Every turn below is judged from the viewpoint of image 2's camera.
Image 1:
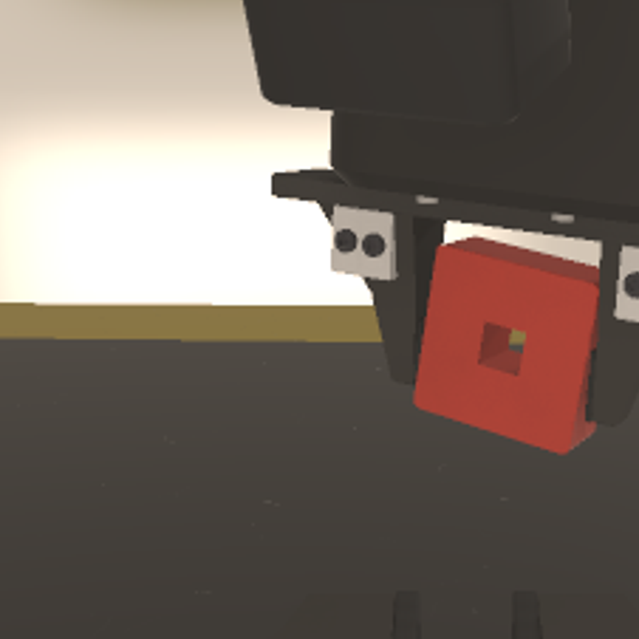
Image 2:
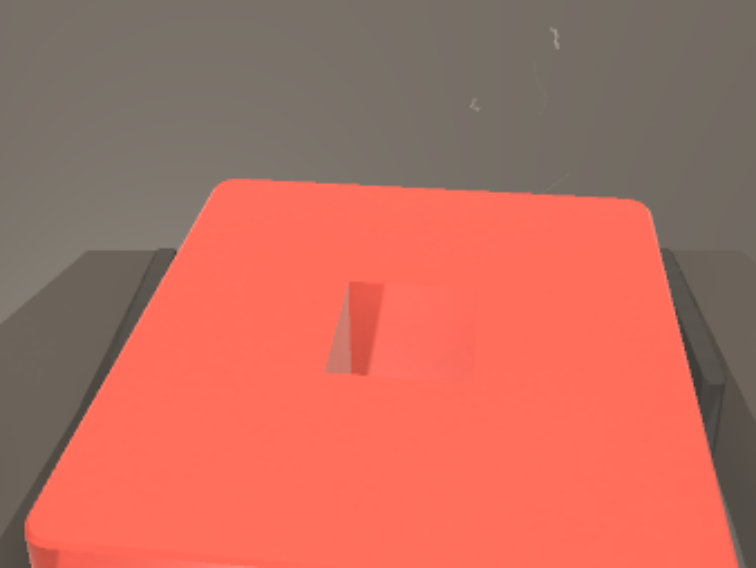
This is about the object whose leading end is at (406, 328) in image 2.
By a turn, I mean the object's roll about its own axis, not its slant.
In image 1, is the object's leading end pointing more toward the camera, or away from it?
Toward

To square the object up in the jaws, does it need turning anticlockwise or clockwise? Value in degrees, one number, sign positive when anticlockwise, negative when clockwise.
6

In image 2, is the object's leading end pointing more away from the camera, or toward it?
Toward

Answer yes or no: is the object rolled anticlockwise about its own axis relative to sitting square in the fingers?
No
